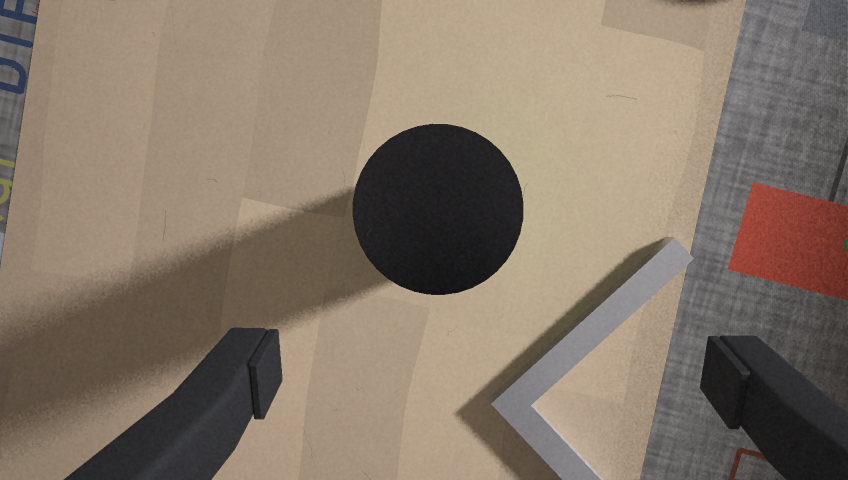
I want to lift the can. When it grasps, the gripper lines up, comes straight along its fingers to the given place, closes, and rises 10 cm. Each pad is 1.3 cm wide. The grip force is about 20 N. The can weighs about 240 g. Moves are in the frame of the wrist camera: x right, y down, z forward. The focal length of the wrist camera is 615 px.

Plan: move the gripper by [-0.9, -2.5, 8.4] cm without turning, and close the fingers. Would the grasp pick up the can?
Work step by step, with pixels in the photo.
Open fingertips: [309, 242] and [569, 245]
Their height above the table: 10.5 cm
Way in: clear.
The fingers overlap it by 3.2 cm from their tips.
Width at the pads: 5.0 cm
Once gripped, the pads press on it about 15° from head-on.
Weight: about 240 g
Center of mass: [439, 208]
The pads can hold that.
Answer: Yes

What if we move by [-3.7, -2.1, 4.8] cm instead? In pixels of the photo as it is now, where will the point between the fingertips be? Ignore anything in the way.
[350, 258]

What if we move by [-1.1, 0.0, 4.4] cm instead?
[436, 329]
